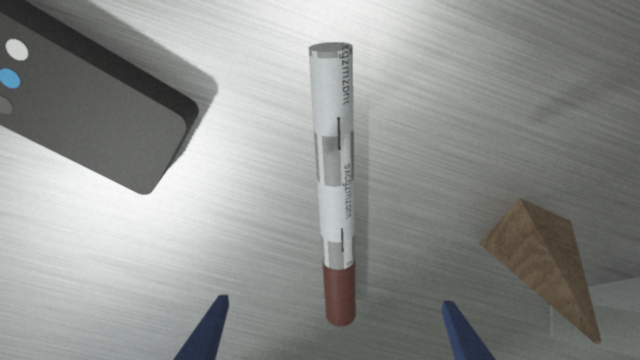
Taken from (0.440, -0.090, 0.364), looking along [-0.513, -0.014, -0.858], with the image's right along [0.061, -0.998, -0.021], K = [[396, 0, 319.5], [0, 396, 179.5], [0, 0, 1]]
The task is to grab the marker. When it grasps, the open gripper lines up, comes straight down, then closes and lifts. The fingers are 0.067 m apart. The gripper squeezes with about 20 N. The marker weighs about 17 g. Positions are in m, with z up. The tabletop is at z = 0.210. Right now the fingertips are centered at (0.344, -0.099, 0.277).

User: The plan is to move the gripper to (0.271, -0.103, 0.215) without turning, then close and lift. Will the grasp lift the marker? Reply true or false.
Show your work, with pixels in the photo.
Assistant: Open fingertips: (268, 305) and (391, 308)
Their height above the table: 0.005 m
Way in: clear.
The fingers overlap it by 0.011 m from their tips.
Width at the pads: 0.015 m
Once gripped, the pads press on it head-on.
Weight: about 17 g
Center of mass: (336, 207), 0.069 m horizontally from the middle of where it's gripped
The pads can hold that.
Answer: true

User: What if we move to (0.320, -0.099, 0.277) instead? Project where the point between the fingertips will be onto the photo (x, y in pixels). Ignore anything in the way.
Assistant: (329, 351)

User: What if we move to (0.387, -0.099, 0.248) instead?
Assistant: (345, 137)

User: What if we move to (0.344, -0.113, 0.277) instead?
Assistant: (378, 304)

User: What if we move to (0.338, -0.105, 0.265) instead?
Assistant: (349, 288)
